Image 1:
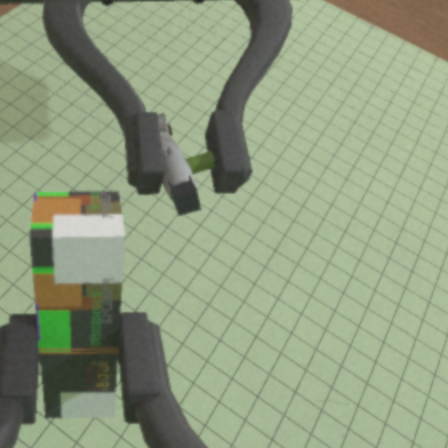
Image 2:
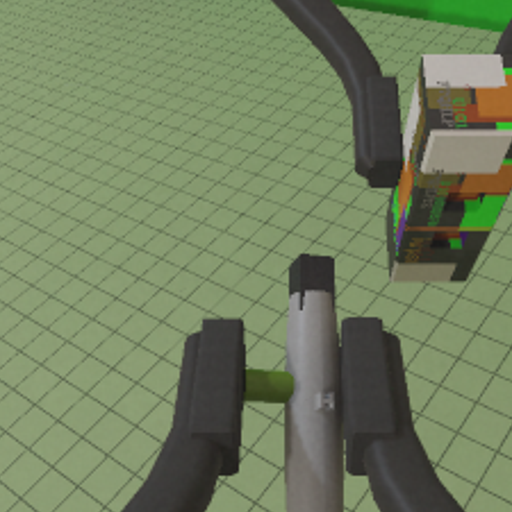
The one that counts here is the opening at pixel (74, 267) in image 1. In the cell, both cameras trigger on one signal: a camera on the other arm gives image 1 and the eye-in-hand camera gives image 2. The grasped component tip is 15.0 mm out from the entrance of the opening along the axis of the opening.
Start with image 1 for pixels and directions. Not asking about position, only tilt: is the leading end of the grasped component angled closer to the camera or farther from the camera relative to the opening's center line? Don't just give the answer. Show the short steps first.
Leading end at (188, 203)
30 mm back along its center line: (167, 158)
If it were straight, that would be at (169, 147)
The difference has a component of 10.7 px farther from the camera
At about 3.16 px/mm, that's 10.7 / 3.16 = 3.4 mm
Its rear end leans asin(3.4 / 30) = 7° that way, so its leading end points closer to the camera
Answer: Closer

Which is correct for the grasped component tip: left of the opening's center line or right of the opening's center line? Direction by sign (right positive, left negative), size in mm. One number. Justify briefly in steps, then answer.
Leading end at (188, 203), opening at (74, 267)
Gap along the axis ≈ 15.0 mm
Pushed straight in, it lands at (200, 241)
Its miss has a component of 128.4 px right
Scale that way ≈ 4.6 px/mm
Offset = 128.4 / 4.6 = 27.9 mm
Answer: 27.9

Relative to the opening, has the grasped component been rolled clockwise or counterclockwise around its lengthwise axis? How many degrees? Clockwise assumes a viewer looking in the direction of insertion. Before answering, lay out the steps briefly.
Across its leading end, its midline runs from (176, 207) to (199, 200)
Matched to the opening, that would run from (176, 203) to (199, 203)
So it's rolled about 17° clockwise
Answer: 17° clockwise

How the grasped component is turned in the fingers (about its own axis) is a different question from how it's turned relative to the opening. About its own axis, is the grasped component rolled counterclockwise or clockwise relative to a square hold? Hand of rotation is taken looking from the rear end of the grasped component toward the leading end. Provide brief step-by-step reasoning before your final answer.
Across its leading end, its midline runs from (176, 207) to (199, 200)
Square in the fingers, that would run from (176, 203) to (199, 203)
So it's rolled about 17° clockwise
Answer: Clockwise

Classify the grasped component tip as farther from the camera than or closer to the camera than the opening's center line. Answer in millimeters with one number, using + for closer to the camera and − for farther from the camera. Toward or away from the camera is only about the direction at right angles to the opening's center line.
1.6

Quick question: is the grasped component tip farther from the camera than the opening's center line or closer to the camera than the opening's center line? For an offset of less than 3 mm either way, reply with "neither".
neither

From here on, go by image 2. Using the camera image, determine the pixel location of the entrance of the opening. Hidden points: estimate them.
(463, 202)

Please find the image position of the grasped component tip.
(311, 260)

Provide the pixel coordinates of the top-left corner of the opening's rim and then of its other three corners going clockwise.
(449, 192), (486, 192), (478, 211), (442, 211)

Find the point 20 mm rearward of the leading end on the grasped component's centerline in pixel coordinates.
(313, 387)

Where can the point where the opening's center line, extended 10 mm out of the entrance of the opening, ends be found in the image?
(470, 252)

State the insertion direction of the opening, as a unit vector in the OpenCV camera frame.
[0.00, -0.88, 0.47]

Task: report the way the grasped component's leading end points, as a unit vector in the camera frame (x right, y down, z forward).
[0.00, -0.93, 0.36]

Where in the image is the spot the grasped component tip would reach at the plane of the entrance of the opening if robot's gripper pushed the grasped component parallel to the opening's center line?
(310, 181)

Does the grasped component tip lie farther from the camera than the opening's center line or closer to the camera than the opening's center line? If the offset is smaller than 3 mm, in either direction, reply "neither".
Closer

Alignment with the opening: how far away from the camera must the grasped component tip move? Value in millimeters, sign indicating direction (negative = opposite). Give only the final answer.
10.9

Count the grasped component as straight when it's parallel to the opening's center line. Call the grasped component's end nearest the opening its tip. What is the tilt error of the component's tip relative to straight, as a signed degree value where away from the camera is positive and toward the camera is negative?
-7°

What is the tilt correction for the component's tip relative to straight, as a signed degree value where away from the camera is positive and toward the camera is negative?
+7°
